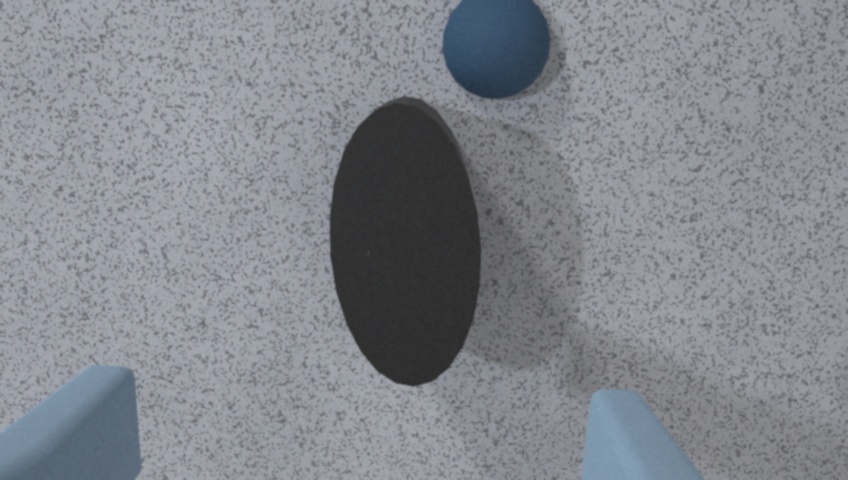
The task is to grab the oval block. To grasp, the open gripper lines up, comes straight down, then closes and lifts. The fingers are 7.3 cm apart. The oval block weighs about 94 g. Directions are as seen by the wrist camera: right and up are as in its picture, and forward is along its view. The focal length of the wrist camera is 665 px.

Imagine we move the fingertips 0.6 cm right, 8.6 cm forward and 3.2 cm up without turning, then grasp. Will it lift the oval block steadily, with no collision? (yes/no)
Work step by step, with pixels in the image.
Open fingertips: (286, 234) and (535, 245)
Their height above the table: 2.4 cm
Way in: clear.
The fingers overlap it by 1.8 cm from their tips.
Width at the pads: 3.9 cm
Once gripped, the pads press on it head-on.
Weight: about 94 g
Center of mass: (408, 233), 0.1 cm horizontally from the middle of where it's gripped
The pads can hold that.
Answer: yes
